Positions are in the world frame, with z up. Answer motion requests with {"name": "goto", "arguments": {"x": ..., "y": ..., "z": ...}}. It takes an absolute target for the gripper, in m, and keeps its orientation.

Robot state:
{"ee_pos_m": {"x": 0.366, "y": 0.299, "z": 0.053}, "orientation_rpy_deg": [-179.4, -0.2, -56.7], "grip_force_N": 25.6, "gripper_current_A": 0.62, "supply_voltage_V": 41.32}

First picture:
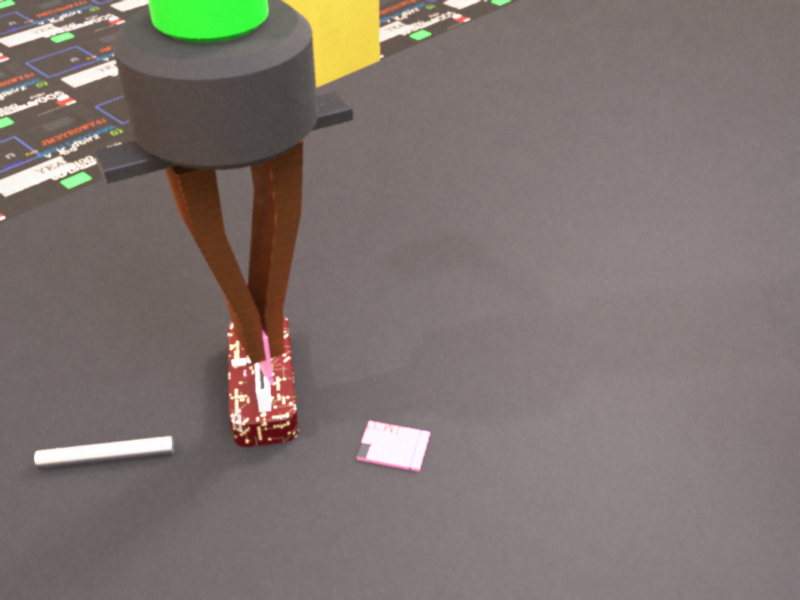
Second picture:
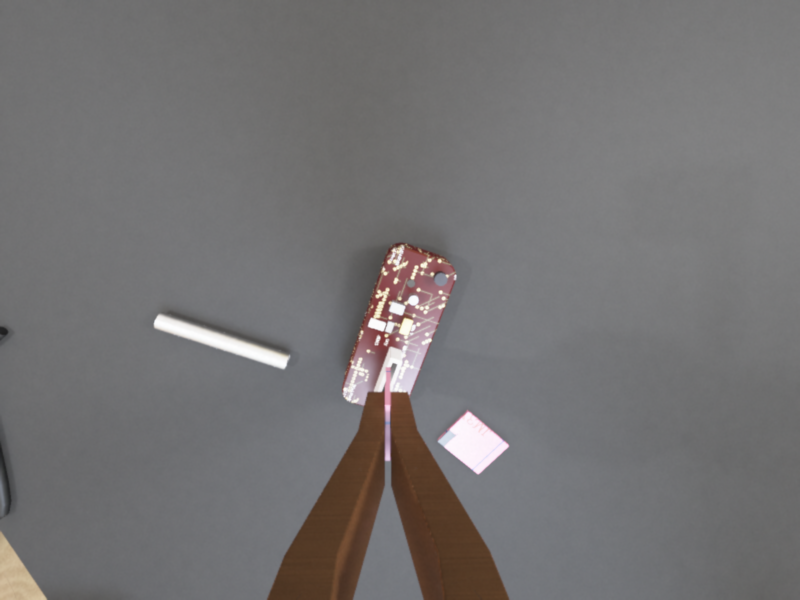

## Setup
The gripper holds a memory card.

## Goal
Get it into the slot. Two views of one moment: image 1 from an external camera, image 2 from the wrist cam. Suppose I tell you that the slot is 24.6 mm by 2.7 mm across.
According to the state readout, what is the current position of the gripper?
{"x": 0.366, "y": 0.299, "z": 0.053}
